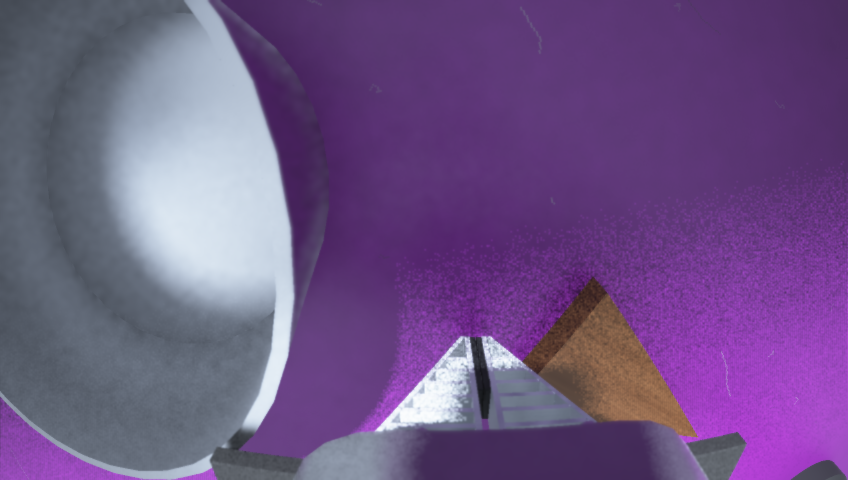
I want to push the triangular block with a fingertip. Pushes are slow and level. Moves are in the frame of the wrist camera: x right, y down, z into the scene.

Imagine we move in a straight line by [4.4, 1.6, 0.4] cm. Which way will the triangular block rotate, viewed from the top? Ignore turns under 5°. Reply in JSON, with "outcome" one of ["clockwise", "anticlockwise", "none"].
{"outcome": "anticlockwise"}

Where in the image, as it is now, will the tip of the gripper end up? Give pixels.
[585, 384]

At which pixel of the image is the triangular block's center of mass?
[608, 377]

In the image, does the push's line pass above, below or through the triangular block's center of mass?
Below it
